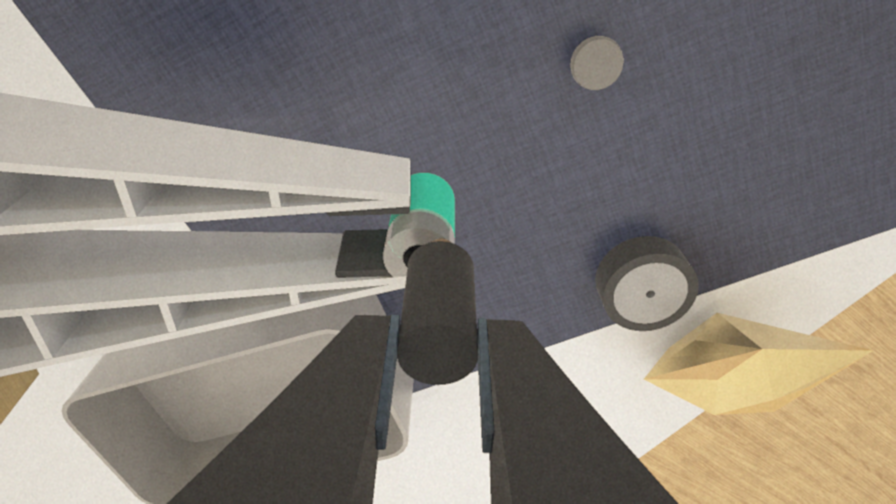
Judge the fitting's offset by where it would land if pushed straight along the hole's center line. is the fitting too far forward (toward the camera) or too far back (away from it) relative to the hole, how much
too far forward, 2.3 mm
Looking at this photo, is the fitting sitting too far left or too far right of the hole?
It's sitting too far right.
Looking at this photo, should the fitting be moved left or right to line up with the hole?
It should be moved left.
